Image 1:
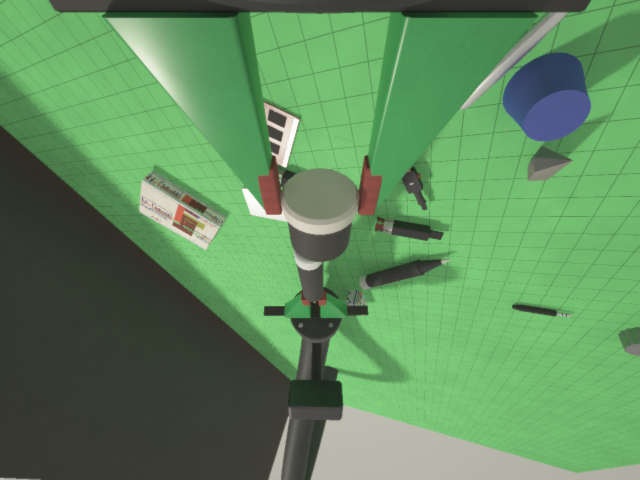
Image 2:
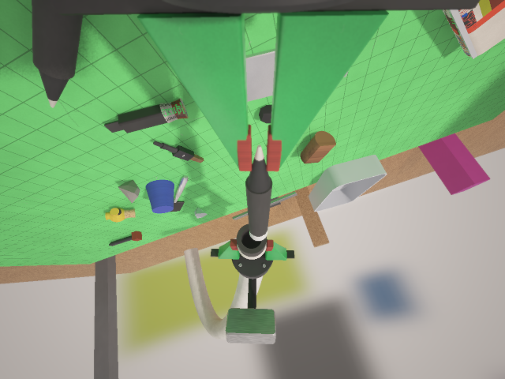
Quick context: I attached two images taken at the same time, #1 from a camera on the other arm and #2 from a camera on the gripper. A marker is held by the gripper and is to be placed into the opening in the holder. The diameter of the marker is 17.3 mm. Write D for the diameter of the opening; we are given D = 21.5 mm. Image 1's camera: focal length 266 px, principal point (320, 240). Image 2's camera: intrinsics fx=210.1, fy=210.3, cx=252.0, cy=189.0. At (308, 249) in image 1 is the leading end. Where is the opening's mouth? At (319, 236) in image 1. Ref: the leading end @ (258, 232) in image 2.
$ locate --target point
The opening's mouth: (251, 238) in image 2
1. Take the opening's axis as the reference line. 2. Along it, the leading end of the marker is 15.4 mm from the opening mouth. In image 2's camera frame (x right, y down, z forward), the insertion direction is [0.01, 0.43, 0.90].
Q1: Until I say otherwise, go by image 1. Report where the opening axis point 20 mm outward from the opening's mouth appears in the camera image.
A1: (319, 256)
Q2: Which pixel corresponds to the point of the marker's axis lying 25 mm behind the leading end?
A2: (310, 266)
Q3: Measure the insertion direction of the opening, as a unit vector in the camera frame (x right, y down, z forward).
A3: [0.00, -0.58, -0.81]
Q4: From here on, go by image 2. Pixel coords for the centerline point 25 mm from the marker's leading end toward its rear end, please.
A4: (258, 221)
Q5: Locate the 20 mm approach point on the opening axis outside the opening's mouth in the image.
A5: (251, 233)
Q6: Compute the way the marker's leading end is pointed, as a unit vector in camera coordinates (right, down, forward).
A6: [0.02, 0.55, 0.83]
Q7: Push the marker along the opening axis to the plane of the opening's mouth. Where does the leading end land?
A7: (258, 236)
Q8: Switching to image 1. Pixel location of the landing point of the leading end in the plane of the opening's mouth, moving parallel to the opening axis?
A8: (307, 233)
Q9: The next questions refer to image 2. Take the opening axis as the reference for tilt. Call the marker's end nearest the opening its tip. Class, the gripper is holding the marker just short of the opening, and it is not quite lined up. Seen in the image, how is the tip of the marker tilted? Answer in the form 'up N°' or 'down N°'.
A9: down 8°
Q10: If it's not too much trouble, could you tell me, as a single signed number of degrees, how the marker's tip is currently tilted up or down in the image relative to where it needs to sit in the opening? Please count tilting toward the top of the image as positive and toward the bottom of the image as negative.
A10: -8°
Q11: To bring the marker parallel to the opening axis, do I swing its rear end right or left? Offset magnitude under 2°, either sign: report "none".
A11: none
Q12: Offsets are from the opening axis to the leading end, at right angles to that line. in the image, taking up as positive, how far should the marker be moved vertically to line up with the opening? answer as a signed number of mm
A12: -2 mm
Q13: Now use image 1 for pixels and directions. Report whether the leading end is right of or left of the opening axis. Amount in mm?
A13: 7 mm left
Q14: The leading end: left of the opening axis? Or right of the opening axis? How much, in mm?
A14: 7 mm left
